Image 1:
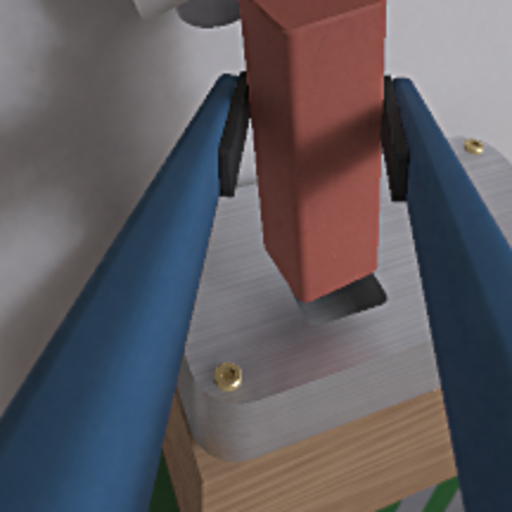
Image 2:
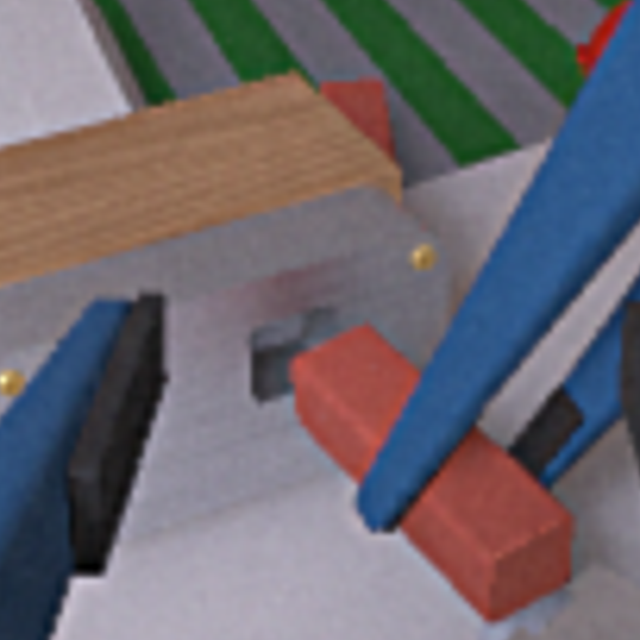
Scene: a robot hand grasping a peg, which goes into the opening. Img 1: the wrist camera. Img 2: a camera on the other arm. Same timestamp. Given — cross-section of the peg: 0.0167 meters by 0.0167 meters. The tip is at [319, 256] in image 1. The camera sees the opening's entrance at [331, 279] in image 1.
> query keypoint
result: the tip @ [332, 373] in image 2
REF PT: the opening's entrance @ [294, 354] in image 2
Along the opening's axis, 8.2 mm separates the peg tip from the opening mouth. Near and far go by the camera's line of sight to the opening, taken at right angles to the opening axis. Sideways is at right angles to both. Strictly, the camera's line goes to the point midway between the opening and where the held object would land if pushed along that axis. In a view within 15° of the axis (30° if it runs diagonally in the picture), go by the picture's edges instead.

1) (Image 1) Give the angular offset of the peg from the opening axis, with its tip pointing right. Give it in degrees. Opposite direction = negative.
7

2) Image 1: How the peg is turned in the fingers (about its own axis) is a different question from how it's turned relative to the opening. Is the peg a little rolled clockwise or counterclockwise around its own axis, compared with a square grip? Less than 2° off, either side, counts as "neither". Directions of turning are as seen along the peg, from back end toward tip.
Counterclockwise

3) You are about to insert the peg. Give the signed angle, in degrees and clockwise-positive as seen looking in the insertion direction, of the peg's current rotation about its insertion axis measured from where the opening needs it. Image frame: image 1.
-4°

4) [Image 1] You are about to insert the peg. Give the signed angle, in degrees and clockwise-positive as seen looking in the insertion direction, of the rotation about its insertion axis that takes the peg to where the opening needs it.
+4°

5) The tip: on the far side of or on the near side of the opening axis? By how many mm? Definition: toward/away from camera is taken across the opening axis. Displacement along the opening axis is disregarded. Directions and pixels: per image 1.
Near side, 2.1 mm

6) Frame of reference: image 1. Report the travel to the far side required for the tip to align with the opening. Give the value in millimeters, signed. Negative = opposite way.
2.1
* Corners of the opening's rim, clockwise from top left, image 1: [274, 258], [350, 237], [391, 301], [310, 328]
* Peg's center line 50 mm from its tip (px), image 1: [311, 26]
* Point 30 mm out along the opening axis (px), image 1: [351, 165]
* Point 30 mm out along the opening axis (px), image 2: [372, 451]
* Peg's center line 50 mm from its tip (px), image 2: [508, 549]
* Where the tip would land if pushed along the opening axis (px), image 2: [312, 348]
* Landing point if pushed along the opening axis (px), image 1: [315, 285]

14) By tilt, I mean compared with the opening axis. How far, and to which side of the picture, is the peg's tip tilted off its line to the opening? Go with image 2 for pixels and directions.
4° to the left

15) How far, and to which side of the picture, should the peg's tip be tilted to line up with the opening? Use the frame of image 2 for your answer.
4° to the right
